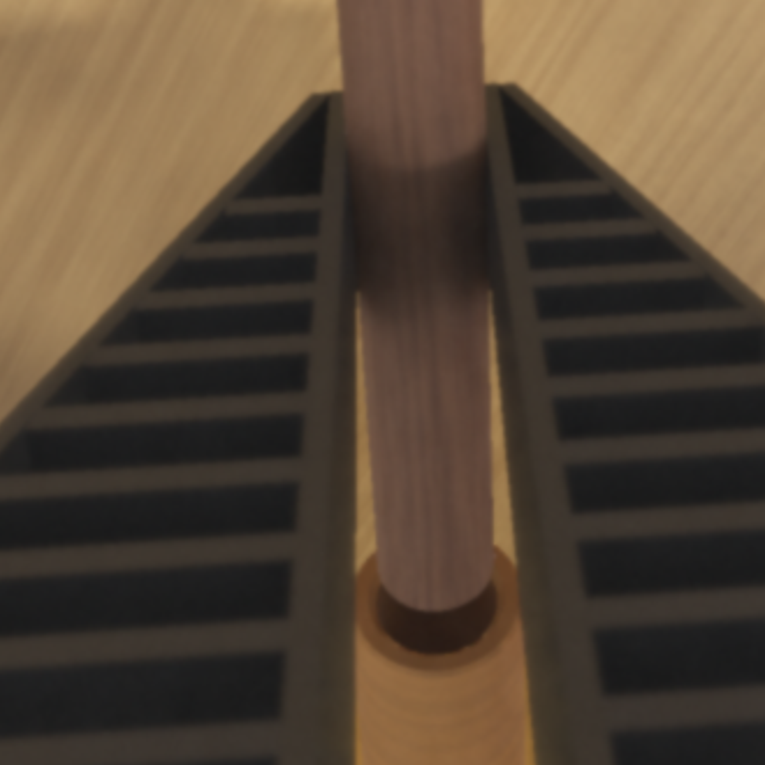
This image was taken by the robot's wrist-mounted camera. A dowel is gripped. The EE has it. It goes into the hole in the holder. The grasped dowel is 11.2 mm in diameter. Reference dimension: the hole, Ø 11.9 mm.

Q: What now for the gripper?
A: It's lined up and straight, so guide it straight in.
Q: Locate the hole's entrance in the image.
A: (436, 595)
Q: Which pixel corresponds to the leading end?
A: (436, 569)
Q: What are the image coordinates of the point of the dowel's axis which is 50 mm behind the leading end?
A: (416, 139)
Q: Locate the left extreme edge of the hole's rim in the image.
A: (375, 599)
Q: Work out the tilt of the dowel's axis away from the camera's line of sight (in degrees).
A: 39°
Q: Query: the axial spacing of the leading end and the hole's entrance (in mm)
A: 3.7 mm
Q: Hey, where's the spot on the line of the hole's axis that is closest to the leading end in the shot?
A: (435, 568)
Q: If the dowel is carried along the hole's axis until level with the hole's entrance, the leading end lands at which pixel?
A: (437, 595)
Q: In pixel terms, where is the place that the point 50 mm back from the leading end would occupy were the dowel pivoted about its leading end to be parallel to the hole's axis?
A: (416, 139)
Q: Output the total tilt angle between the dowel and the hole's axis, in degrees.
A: 0°
